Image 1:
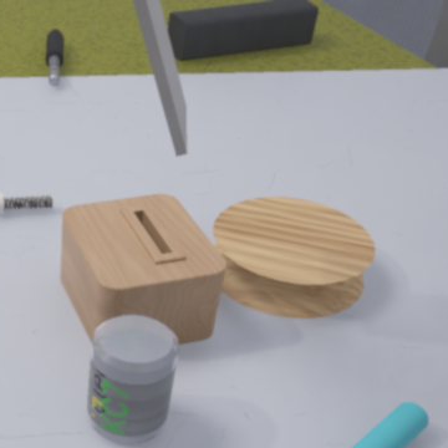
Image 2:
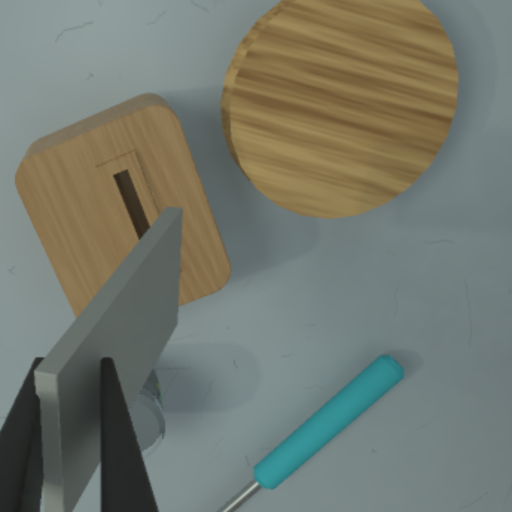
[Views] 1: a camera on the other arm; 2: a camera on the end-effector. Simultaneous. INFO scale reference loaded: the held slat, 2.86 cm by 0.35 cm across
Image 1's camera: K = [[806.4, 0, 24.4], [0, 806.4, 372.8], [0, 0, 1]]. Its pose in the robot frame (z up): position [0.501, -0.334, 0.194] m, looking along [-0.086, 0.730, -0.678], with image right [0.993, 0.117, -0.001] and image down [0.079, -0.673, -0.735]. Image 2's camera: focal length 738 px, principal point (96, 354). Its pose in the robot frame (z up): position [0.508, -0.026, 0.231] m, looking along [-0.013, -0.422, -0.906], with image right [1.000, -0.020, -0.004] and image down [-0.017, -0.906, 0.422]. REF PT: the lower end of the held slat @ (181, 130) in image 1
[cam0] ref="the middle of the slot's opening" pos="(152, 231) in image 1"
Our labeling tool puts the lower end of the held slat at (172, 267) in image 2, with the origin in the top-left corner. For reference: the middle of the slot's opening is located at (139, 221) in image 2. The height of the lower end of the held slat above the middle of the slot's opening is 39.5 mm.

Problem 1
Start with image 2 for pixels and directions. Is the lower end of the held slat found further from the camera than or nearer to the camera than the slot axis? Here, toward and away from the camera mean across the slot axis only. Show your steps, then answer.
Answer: Image 2: tip at (172, 267), slot at (139, 221)
Image 1: tip at (181, 130), slot at (152, 231)
Let g be the gap along the axis, d the offset away from image 2's camera, and s the offset to the right in image 2
s ≈ 5.3 mm
In image 2 it looks 11.4 mm out along the axis: 0.26 g + 0.96 d - 0.05 s = 11.4
In image 1 it looks 33.5 mm out along the axis: 0.85 g - 0.51 d + 0.16 s = 33.5
Solving: g = 39.3 mm, d = 1.5 mm
Final answer: further
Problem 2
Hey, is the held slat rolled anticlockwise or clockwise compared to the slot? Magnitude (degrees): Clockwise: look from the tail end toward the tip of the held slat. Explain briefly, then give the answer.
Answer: Across its tip, its midline runs from (165, 266) to (180, 268)
Matched to the slot, that would run from (165, 269) to (179, 265)
So it's rolled about 23° clockwise
Final answer: clockwise, 23°
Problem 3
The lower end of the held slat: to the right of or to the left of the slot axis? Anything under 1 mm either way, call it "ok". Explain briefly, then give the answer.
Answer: Tip at (172, 267), slot at (139, 221)
Gap along the axis ≈ 39.5 mm
Pushed straight in, it lands at (159, 221)
Its miss has a component of 19.5 px to the right
Scale that way ≈ 3.67 px/mm
Offset = 19.5 / 3.67 = 5.3 mm
Final answer: right
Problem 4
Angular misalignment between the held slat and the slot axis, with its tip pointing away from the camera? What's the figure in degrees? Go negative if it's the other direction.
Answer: -1
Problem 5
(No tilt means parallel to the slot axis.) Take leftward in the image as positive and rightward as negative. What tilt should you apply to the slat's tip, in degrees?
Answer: 21°
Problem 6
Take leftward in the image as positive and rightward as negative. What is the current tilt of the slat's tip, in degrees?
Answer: -21°
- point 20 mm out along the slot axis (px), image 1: (158, 182)
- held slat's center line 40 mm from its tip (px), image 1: (151, 17)
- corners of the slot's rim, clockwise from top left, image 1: (132, 211), (143, 210), (173, 252), (161, 254)
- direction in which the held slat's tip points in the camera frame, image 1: [0.36, 0.64, 0.68]
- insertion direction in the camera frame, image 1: [0.00, 0.74, 0.68]
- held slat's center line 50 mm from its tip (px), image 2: (95, 384)
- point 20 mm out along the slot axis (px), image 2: (143, 242)
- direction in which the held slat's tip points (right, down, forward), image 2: [0.35, -0.50, 0.79]
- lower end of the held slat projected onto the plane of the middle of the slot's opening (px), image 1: (167, 232)
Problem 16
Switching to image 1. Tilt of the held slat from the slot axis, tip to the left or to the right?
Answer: right
